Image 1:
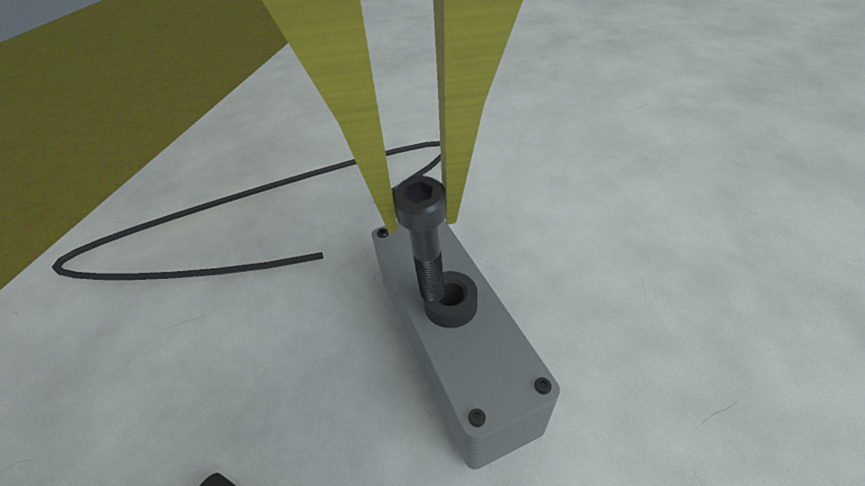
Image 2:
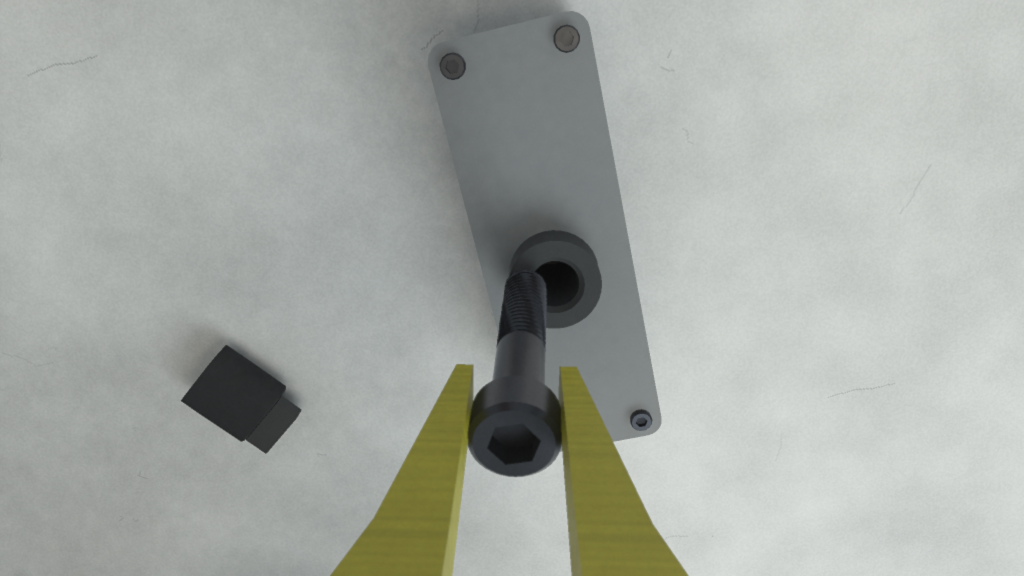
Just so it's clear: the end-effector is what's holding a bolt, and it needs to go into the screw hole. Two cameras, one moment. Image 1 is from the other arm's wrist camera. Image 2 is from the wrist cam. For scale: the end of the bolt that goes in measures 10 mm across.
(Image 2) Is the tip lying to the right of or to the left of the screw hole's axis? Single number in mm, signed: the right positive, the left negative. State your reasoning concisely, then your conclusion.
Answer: Tip at x=525, y=287, screw hole at x=555, y=285
Gap along the axis ≈ 2.1 mm
Pushed straight in, it lands at x=525, y=284
Its miss has a component of 29.4 px to the left
Scale that way ≈ 4.24 px/mm
Offset = 29.4 / 4.24 = 6.9 mm
=> -6.9

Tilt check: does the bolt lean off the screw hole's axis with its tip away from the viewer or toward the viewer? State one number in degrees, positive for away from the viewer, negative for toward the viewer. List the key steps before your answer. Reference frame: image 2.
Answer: Tip at x=525, y=287
50 mm back along its center line: x=515, y=420
If it were straight, that would be at x=523, y=392
The difference has a component of 29.0 px away from the viewer
At about 5.24 px/mm, that's 29.0 / 5.24 = 5.5 mm
Its rear end leans asin(5.5 / 50) = 6° that way, so its tip points toward the viewer
=> -6
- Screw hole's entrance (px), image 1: x=449, y=292
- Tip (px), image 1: x=432, y=292
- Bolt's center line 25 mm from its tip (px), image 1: x=427, y=255
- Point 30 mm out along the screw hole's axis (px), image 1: x=447, y=240
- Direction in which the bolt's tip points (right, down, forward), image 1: [0.07, 0.60, 0.79]
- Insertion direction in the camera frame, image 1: [0.06, 0.69, 0.72]
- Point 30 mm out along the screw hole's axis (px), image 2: x=560, y=338
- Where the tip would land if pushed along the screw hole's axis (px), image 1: x=432, y=295

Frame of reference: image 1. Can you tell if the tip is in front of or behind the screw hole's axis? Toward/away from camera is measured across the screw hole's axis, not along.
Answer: In front

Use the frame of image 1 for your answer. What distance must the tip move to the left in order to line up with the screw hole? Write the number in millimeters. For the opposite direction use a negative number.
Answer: -6.9

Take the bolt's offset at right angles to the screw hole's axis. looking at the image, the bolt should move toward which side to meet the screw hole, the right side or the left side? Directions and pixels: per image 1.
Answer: the right side
